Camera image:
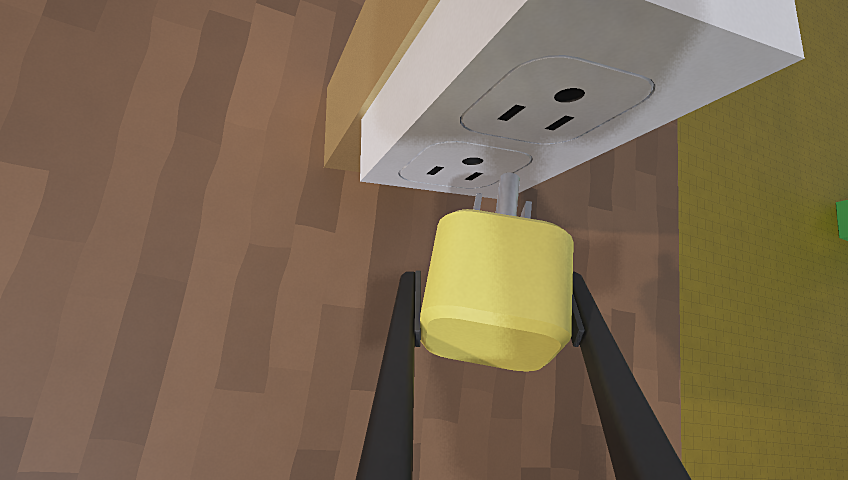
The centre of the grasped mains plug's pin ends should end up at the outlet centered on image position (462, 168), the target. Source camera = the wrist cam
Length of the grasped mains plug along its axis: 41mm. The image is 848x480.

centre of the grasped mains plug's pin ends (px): (505, 191)
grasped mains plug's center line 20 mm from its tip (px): (497, 260)
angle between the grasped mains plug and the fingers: 20.5 degrees
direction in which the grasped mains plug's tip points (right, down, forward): [0.18, -0.85, 0.49]
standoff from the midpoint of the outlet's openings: 11.2 mm
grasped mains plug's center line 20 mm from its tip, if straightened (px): (508, 270)
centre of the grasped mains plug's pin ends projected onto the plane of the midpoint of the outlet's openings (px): (504, 149)
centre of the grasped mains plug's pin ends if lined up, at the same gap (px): (463, 206)

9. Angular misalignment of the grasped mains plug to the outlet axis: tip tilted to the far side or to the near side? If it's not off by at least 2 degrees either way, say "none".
far side

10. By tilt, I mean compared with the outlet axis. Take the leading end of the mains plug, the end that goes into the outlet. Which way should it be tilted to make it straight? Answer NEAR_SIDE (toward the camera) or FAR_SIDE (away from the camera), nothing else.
NEAR_SIDE

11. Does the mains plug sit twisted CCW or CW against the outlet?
It sits twisted 23.0° CCW.

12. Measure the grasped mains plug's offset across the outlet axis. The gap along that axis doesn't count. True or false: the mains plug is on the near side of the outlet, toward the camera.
True

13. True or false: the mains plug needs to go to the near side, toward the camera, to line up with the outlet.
False

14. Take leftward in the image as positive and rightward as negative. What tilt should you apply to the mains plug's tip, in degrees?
7.7°

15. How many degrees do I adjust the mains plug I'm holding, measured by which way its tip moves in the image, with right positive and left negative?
-7.7°
